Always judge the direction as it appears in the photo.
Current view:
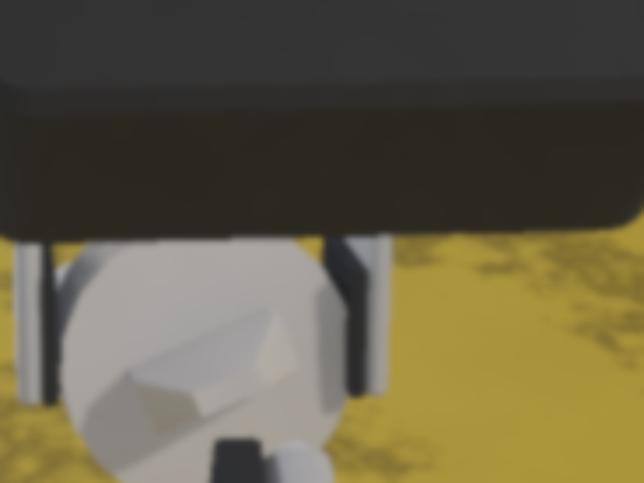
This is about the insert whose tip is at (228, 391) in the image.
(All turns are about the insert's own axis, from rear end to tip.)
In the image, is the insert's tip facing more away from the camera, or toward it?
toward
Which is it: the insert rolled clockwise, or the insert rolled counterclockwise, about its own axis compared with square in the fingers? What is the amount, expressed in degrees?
22 deg counterclockwise
